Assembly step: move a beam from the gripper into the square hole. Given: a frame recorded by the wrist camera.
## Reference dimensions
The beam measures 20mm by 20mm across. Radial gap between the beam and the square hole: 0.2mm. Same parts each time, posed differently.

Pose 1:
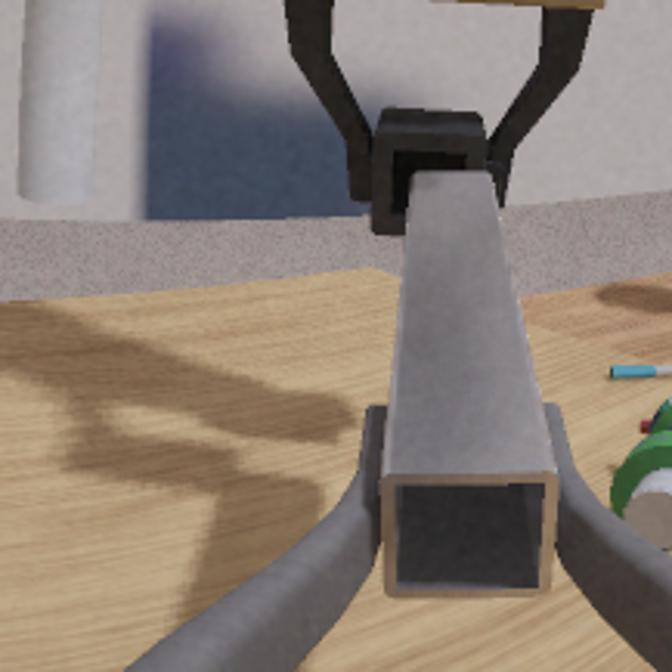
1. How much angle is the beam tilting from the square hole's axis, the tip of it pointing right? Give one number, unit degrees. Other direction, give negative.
0
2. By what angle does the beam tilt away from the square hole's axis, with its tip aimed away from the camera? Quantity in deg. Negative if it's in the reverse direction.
1
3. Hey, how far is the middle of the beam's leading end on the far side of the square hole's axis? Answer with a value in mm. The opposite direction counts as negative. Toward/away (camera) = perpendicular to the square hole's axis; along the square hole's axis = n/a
-1.8
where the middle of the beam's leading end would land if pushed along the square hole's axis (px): (450, 180)

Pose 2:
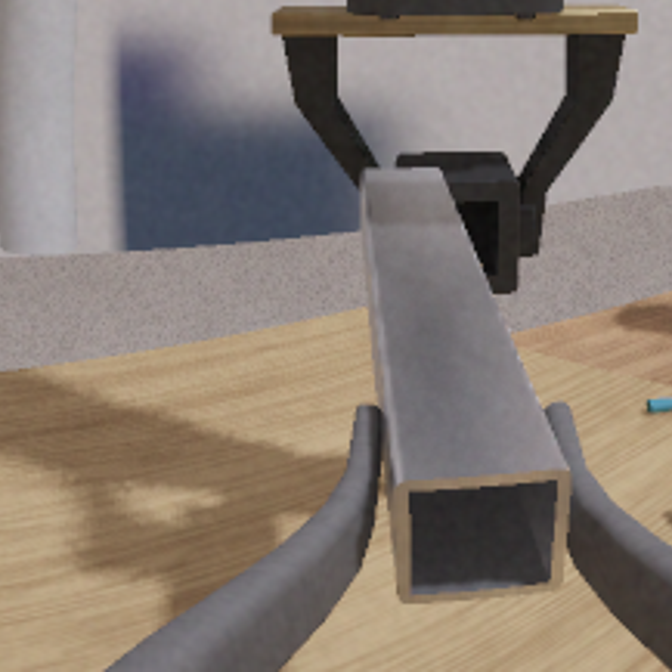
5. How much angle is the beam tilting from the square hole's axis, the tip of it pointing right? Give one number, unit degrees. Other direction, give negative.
-4
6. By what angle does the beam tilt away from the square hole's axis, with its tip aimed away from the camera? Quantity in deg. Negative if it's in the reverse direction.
-1
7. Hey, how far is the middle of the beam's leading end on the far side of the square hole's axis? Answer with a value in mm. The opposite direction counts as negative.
-10.8
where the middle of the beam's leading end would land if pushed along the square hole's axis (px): (401, 205)

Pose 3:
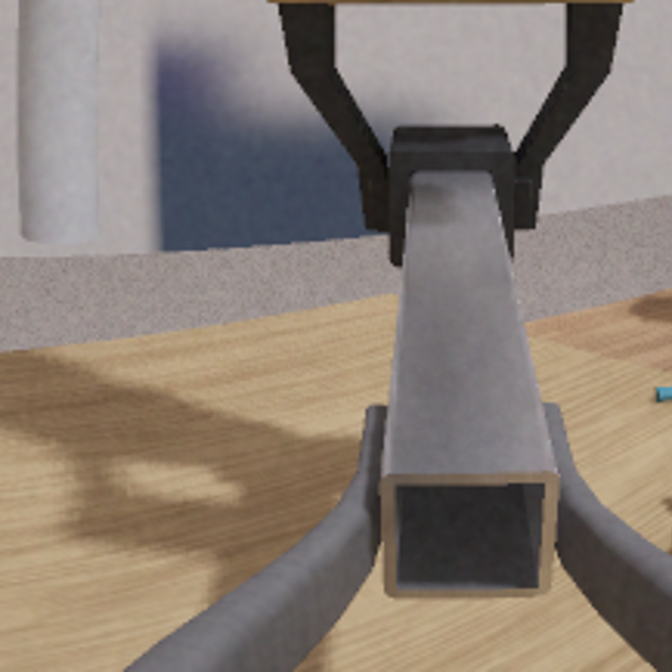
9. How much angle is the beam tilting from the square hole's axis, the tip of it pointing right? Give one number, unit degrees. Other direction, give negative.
0
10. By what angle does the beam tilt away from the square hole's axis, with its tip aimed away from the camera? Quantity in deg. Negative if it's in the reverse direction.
0
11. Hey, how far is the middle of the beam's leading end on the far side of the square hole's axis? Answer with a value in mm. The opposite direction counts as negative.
0.0
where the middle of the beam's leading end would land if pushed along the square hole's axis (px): (451, 210)

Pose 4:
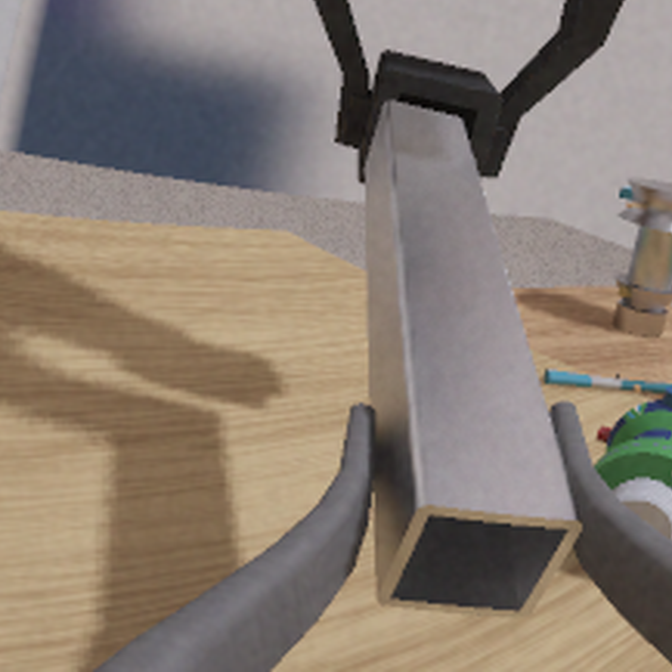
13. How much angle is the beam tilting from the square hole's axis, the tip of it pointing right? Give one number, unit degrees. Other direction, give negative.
2
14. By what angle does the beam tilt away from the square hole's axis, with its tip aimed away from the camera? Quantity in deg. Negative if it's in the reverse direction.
-8
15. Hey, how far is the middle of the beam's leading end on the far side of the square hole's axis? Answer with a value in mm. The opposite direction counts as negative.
-2.2
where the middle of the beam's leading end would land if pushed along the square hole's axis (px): (411, 136)
